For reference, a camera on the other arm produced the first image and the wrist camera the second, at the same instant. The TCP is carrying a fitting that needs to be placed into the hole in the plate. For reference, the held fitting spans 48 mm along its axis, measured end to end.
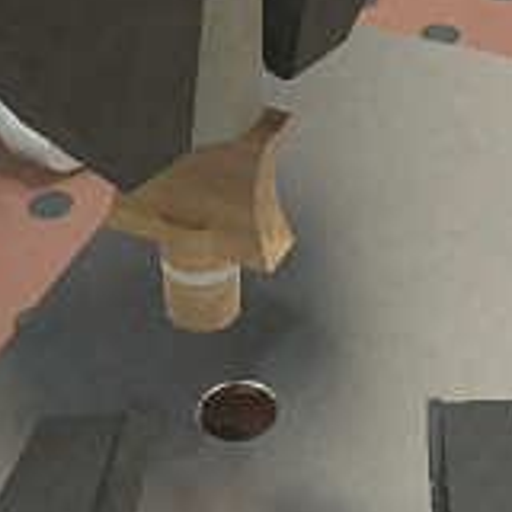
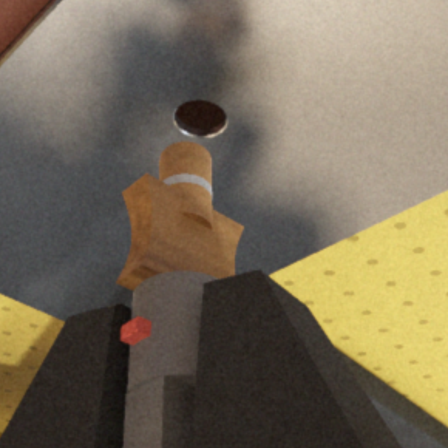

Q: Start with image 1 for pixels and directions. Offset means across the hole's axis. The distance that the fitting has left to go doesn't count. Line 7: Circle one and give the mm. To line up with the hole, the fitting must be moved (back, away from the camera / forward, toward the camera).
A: Forward, toward the camera, 3.7 mm
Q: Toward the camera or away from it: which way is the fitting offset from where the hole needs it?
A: Away
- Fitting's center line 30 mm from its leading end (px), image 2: [182, 363]
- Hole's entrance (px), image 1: [237, 410]
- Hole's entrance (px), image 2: [200, 119]
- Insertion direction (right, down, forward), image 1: [0.01, 0.66, 0.75]
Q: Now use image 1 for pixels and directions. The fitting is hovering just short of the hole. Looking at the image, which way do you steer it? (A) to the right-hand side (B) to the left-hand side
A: A
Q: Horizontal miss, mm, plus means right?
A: -1.8 mm
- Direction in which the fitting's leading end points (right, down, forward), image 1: [-0.04, 0.71, 0.71]
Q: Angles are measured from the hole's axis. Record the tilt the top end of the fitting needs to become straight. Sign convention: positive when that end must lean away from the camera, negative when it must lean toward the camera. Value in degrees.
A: -3°
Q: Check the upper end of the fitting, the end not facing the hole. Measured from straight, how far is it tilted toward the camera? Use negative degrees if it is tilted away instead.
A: -3°
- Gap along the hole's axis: 10.4 mm
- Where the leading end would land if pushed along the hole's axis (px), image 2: [192, 99]
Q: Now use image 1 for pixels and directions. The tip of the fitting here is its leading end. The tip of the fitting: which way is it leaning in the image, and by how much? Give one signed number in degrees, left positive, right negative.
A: 4°
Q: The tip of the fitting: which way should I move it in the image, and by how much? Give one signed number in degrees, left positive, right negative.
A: -4°
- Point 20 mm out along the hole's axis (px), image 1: [215, 253]
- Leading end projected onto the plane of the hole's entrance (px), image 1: [215, 385]
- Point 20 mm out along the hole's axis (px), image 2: [188, 236]
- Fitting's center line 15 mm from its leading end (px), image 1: [195, 172]
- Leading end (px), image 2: [185, 158]
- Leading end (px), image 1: [203, 308]
